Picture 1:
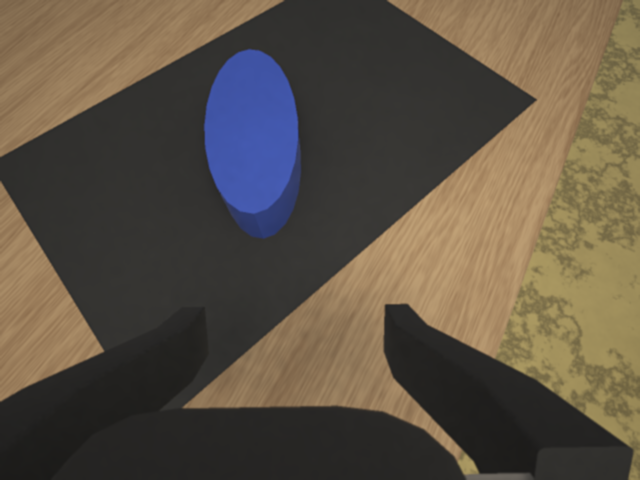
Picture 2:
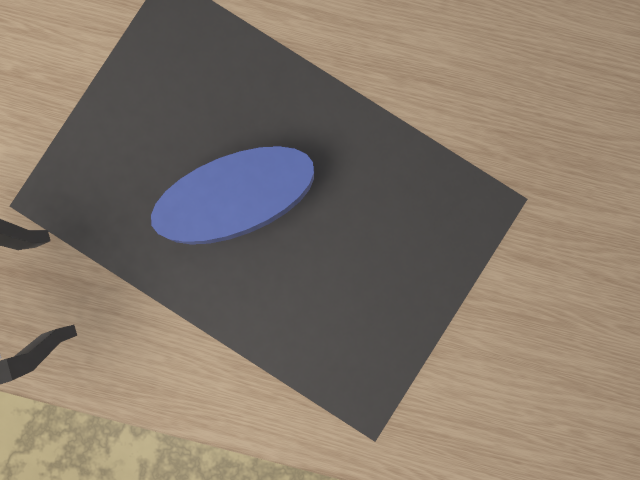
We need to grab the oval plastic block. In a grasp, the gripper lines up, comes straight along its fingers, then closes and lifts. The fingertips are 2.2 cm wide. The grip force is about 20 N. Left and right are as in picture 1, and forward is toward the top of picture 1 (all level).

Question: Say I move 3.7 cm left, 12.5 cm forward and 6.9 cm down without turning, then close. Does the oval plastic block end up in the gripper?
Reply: Yes.
